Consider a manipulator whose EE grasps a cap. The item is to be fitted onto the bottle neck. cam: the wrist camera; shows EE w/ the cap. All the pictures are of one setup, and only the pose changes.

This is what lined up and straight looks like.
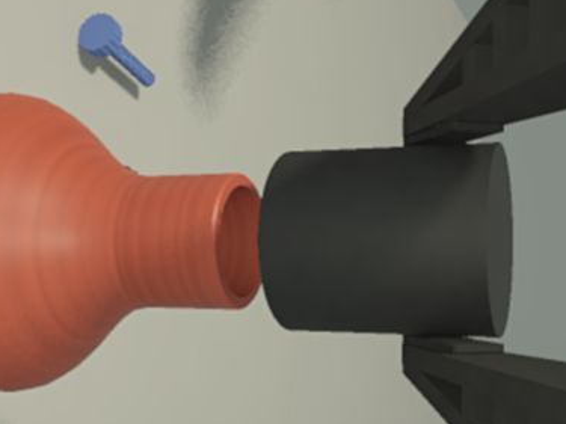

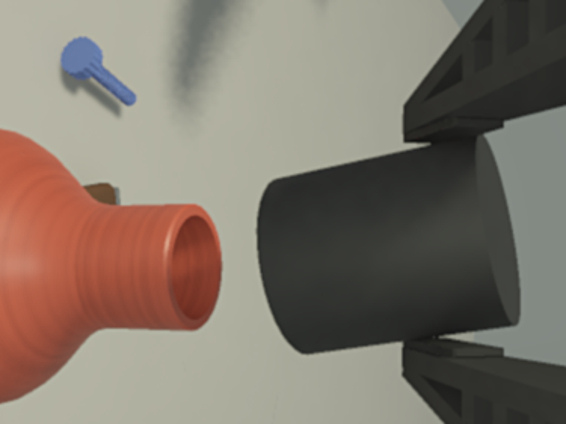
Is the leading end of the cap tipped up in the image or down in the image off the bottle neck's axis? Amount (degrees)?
down, 10°

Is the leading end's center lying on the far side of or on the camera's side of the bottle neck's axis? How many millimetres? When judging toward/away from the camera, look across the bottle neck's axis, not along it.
camera's side, 6.2 mm

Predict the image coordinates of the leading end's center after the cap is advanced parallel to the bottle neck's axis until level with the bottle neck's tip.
x=178, y=265

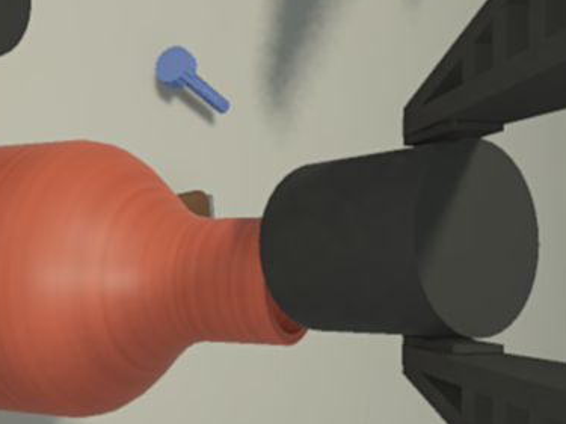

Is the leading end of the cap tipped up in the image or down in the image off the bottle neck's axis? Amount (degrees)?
down, 2°

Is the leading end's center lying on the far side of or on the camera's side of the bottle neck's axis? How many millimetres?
camera's side, 0.1 mm

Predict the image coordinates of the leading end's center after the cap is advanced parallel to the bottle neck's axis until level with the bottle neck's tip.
x=293, y=247

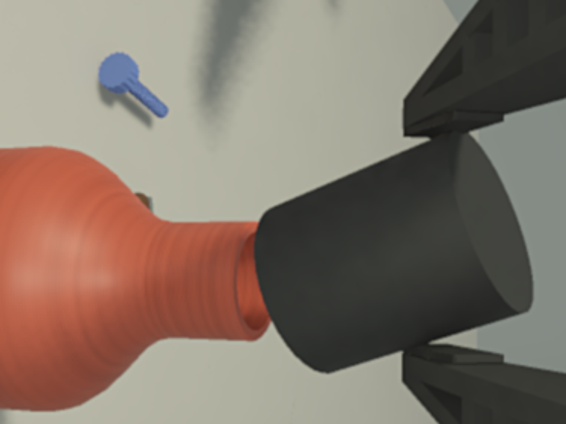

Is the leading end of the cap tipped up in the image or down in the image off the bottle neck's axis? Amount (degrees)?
down, 19°

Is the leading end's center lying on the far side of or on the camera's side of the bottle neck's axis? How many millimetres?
camera's side, 16.0 mm

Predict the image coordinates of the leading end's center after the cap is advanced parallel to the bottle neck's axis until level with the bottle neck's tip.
x=218, y=287

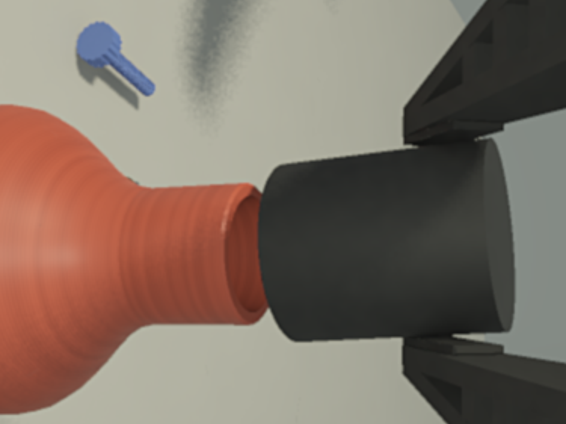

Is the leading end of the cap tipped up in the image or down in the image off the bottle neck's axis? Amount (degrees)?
down, 3°

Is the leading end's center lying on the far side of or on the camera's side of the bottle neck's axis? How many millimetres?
far side, 4.7 mm

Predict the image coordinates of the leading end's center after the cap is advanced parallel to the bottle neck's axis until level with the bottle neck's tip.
x=264, y=253

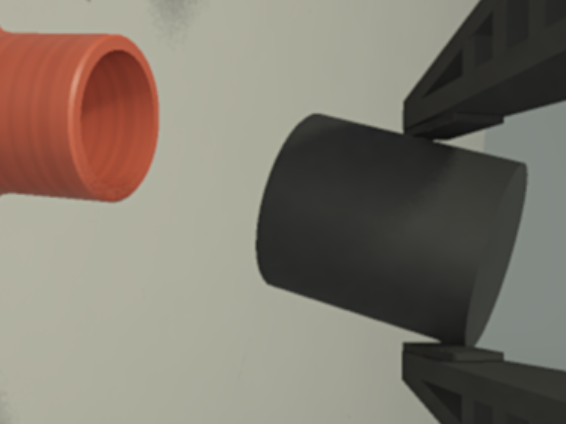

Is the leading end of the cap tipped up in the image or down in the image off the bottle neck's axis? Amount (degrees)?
up, 10°

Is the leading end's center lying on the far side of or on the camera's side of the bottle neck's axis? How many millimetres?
far side, 29.4 mm

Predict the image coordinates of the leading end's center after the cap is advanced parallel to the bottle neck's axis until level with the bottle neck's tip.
x=215, y=193

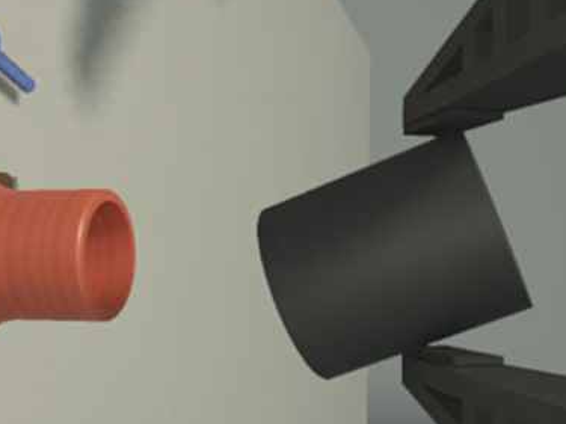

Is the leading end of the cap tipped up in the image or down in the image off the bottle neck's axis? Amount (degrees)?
down, 21°

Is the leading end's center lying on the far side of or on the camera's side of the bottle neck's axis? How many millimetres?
camera's side, 1.1 mm

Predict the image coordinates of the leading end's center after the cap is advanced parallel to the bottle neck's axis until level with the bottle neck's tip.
x=106, y=291

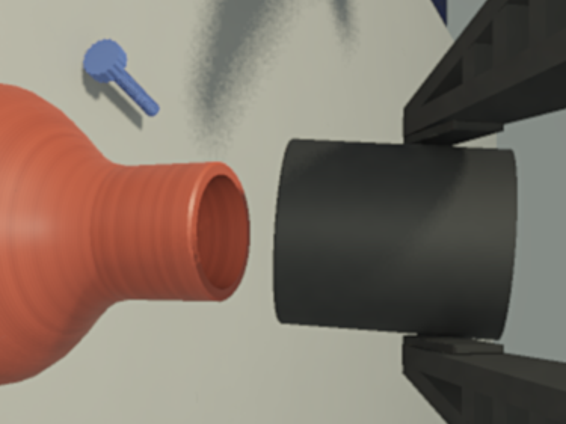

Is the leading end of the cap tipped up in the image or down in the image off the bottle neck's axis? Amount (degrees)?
up, 4°

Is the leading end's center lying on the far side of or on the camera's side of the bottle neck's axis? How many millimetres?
0.0 mm

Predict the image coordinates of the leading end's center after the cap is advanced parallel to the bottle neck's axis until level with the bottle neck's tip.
x=223, y=232
